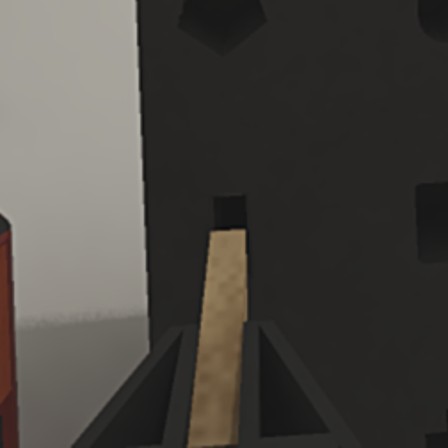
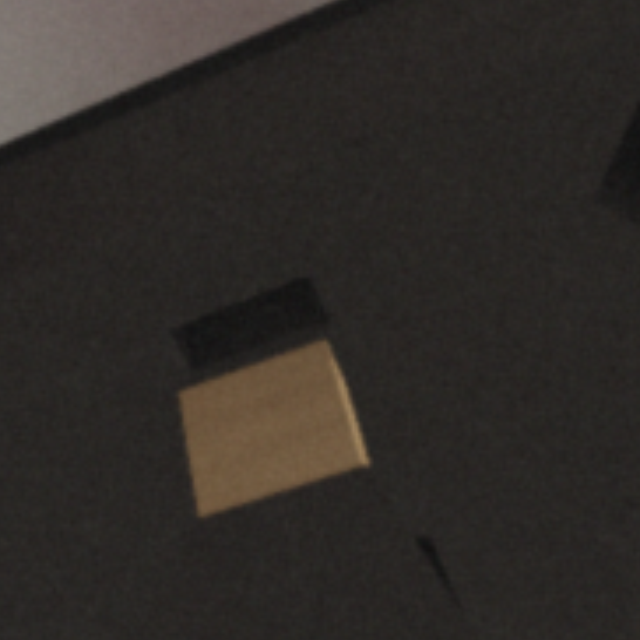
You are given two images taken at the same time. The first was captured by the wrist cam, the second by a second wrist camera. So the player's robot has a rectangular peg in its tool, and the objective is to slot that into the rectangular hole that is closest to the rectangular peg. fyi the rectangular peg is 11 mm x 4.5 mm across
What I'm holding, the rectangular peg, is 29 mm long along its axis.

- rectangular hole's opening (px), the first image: [231, 238]
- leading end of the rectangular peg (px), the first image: [229, 273]
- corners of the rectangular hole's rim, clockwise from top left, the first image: [212, 199], [245, 197], [249, 276], [216, 279]
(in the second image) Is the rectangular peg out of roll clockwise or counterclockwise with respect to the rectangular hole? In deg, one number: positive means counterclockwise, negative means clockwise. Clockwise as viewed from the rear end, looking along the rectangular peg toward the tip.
-1
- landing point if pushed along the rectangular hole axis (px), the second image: [248, 330]
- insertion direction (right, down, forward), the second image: [0.02, -0.61, 0.80]
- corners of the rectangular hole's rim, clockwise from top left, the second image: [168, 333], [309, 279], [330, 325], [191, 376]
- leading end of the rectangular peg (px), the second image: [261, 388]
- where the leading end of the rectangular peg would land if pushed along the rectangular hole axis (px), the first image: [231, 238]
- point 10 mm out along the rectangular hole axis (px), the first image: [227, 289]
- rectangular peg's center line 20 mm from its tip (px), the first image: [221, 412]
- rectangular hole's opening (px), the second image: [249, 329]
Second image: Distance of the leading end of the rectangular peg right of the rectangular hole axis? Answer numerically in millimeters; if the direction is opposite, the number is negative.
-0.1
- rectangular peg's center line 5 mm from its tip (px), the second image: [272, 433]
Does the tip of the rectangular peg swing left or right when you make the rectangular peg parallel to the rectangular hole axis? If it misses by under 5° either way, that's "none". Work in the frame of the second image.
none
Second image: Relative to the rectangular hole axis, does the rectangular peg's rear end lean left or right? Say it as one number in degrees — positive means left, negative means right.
-1
